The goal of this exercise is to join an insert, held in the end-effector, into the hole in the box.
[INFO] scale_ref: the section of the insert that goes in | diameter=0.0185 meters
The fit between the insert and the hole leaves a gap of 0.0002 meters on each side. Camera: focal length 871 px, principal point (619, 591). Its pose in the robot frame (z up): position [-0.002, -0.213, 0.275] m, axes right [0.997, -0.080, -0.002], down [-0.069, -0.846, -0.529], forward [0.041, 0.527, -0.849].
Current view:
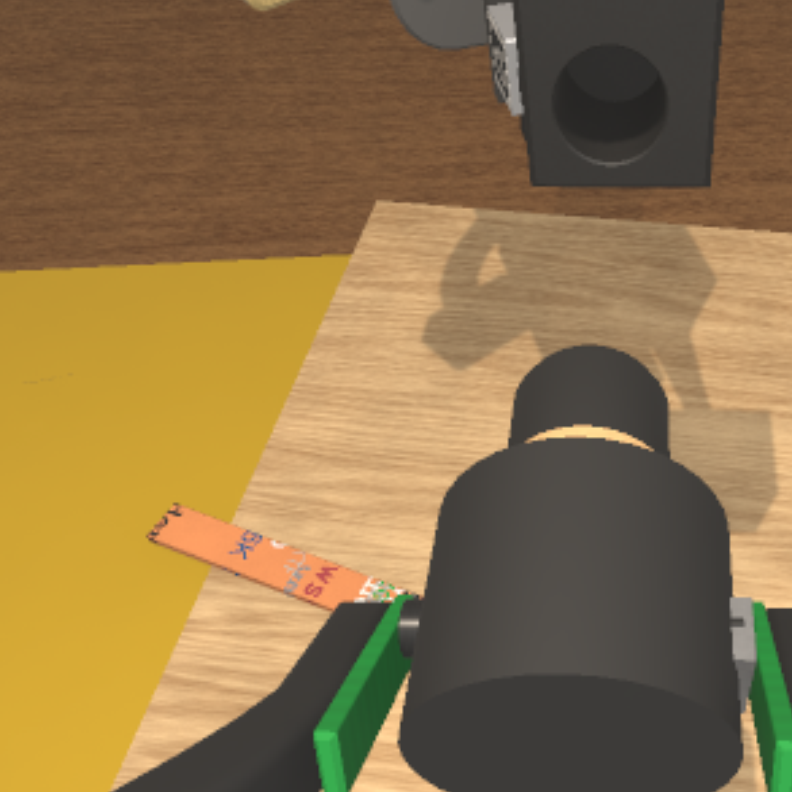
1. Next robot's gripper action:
It's lined up and straight, so push it straight in.
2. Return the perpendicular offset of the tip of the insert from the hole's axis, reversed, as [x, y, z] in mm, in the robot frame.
[0.0, 0.0, 0.1]
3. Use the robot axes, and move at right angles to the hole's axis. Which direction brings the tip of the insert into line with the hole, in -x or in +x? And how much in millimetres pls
0 mm
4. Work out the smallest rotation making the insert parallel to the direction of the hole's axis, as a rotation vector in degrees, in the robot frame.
[0, 0, 0]
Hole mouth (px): (610, 108)
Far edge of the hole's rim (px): (606, 163)
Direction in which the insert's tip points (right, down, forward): [0.02, -0.82, 0.57]
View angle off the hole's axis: 26°
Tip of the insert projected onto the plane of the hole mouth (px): (610, 109)
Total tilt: 0°
